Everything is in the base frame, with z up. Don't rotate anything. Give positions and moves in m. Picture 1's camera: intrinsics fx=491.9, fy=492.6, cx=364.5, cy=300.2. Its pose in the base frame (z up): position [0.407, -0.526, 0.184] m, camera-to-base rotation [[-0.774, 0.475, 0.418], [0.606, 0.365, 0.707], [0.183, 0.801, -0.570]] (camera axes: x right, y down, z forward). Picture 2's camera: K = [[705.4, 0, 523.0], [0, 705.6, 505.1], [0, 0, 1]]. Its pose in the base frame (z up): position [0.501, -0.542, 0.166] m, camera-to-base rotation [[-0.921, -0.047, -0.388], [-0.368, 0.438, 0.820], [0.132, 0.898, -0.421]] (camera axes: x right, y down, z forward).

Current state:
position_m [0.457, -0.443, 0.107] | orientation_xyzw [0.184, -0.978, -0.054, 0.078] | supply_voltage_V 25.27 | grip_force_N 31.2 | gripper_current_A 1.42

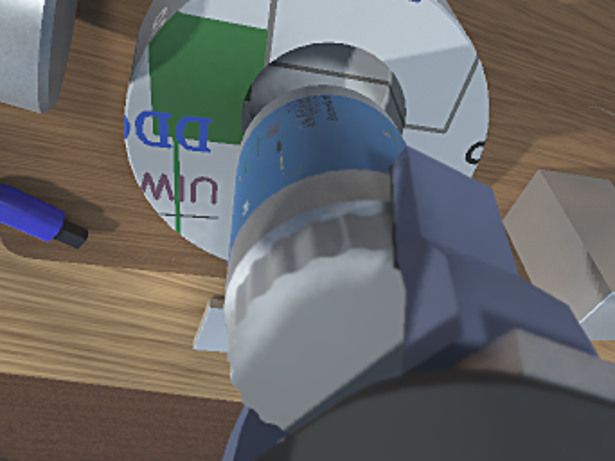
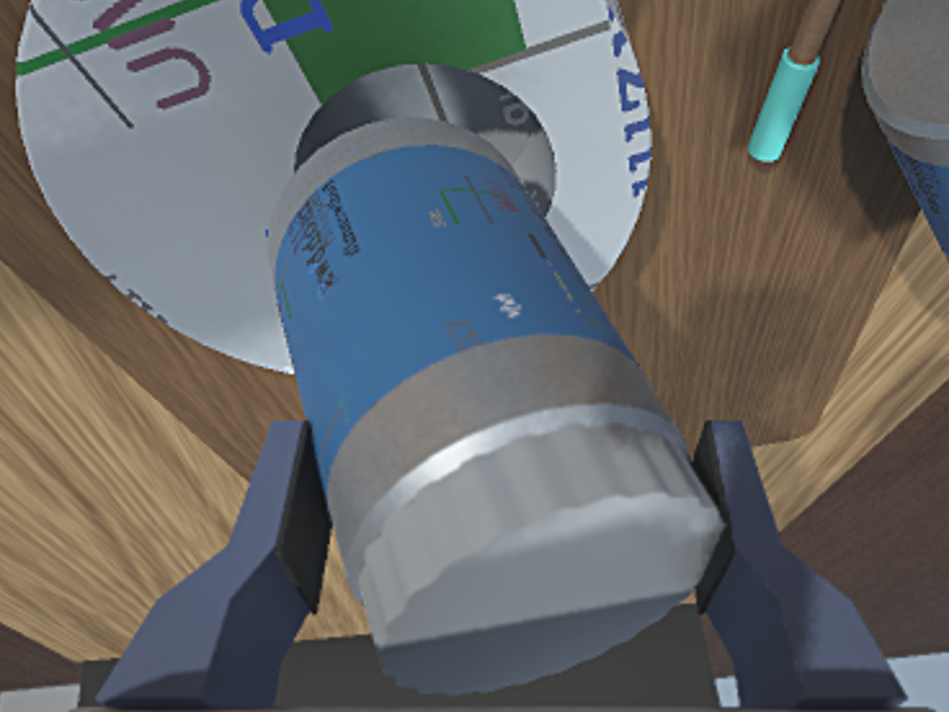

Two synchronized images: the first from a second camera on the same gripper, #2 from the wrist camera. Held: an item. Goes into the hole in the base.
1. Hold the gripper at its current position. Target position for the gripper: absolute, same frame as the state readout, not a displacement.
[0.457, -0.443, 0.107]
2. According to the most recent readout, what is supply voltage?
25.27 V
